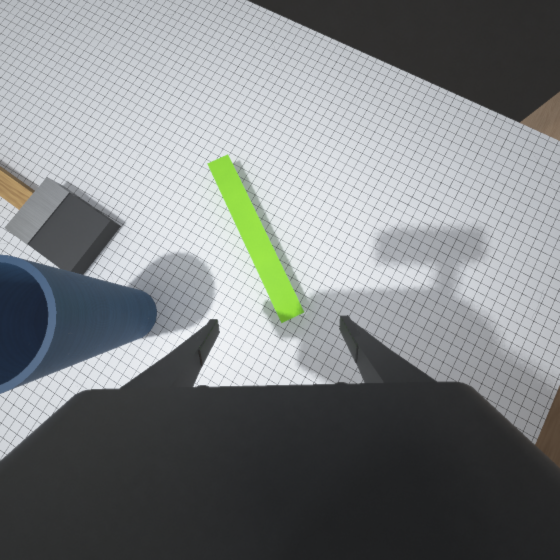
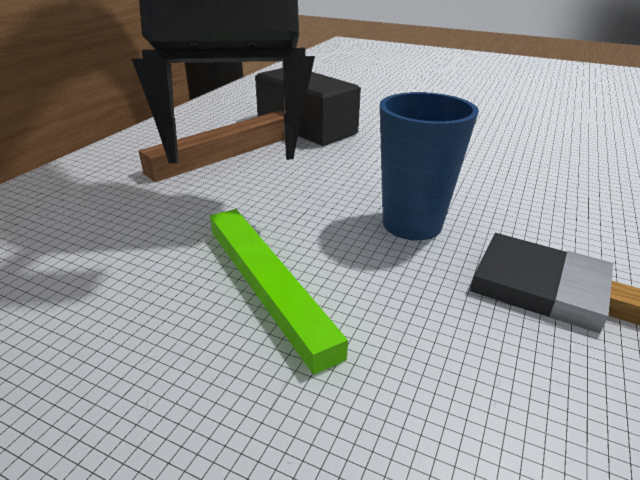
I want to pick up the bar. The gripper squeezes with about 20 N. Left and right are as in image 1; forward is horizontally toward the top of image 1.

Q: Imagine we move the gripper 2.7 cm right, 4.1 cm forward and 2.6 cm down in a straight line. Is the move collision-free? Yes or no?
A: Yes
